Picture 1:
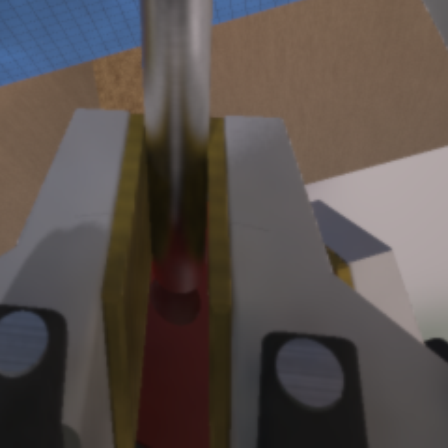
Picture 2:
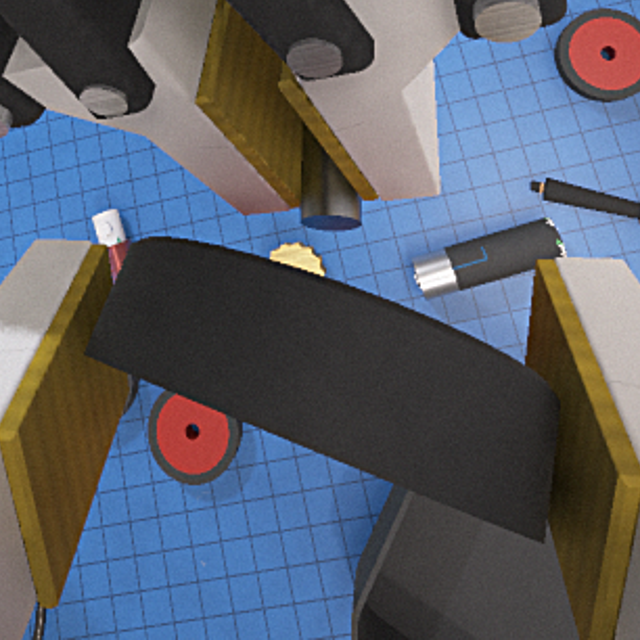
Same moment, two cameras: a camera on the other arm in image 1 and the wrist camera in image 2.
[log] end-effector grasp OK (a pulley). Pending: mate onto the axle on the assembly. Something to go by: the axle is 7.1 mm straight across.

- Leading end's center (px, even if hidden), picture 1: [175, 297]
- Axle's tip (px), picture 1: [178, 265]
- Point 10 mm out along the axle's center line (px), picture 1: [179, 305]
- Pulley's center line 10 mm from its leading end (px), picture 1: [158, 338]
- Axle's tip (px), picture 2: [330, 223]
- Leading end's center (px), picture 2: [329, 320]
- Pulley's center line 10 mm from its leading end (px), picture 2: [302, 419]
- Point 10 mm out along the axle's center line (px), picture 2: [330, 316]
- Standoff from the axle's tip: 10.2 mm
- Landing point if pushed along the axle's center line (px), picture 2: [329, 226]
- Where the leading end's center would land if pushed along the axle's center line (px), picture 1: [174, 256]

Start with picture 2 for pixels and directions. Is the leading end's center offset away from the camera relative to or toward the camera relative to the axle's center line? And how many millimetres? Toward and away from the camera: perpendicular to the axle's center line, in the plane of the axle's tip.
Away, 1.2 mm

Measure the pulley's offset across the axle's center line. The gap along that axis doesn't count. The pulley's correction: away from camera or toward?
Toward the camera.

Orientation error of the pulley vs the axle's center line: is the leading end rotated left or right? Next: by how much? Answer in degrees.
Right, 16 degrees

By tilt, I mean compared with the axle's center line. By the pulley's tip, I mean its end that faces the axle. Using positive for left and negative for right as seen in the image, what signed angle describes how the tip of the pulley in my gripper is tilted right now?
-16°

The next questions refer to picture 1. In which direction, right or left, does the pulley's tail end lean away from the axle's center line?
Left

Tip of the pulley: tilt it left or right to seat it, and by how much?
Left by 15°
